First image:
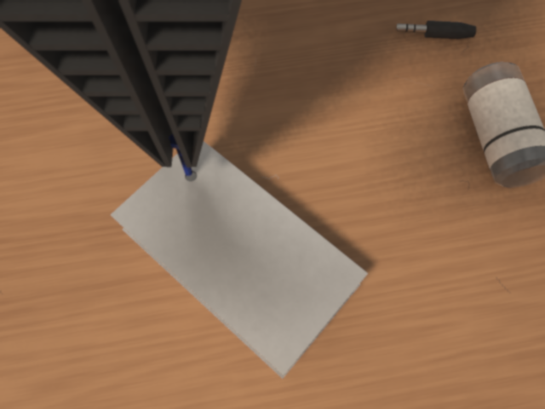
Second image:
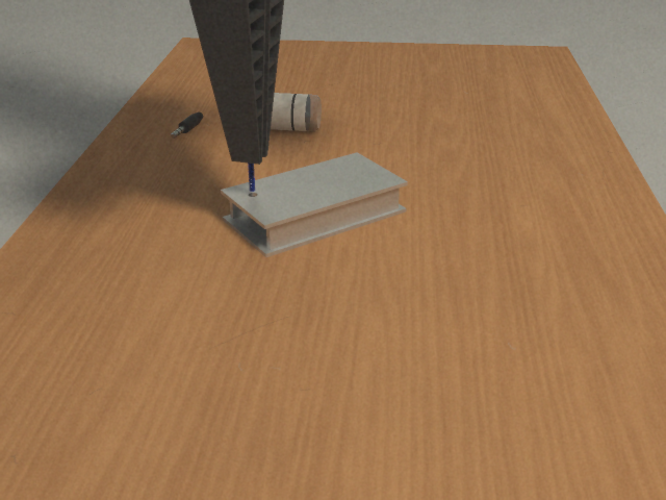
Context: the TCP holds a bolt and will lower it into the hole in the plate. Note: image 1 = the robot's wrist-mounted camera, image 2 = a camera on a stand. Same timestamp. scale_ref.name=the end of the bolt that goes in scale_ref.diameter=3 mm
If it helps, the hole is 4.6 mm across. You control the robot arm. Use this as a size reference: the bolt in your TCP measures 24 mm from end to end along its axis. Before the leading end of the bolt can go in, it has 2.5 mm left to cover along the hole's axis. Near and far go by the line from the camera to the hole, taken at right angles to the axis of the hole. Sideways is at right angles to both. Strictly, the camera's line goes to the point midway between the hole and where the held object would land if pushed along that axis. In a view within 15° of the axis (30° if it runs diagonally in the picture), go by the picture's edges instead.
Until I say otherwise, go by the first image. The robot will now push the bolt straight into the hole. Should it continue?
Yes. It's lined up and straight, so guide it straight in.
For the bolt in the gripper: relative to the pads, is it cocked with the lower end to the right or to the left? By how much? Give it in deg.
0 degrees
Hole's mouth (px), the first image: (190, 175)
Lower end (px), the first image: (188, 172)
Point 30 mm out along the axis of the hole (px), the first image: (176, 132)
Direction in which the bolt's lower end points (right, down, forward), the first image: [0.00, 0.40, 0.92]
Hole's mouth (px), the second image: (252, 194)
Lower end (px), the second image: (252, 190)
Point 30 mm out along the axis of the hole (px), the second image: (249, 136)
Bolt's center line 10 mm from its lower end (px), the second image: (251, 171)
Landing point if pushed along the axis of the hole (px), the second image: (252, 195)
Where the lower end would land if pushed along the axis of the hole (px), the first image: (189, 175)
